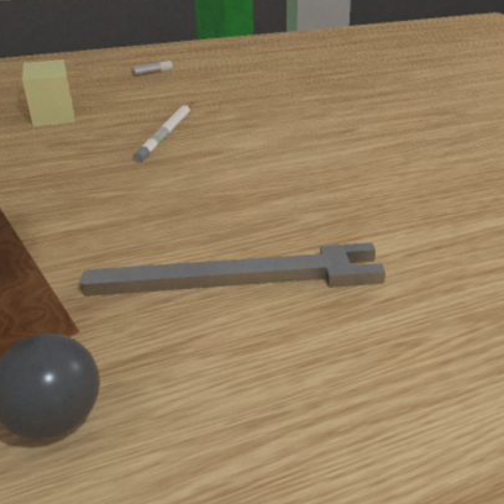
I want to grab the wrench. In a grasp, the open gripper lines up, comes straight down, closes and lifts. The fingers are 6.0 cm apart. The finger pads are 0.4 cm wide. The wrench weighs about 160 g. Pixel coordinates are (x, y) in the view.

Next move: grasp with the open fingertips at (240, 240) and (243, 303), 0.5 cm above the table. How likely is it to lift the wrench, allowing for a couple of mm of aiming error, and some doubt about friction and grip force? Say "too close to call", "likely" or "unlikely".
likely
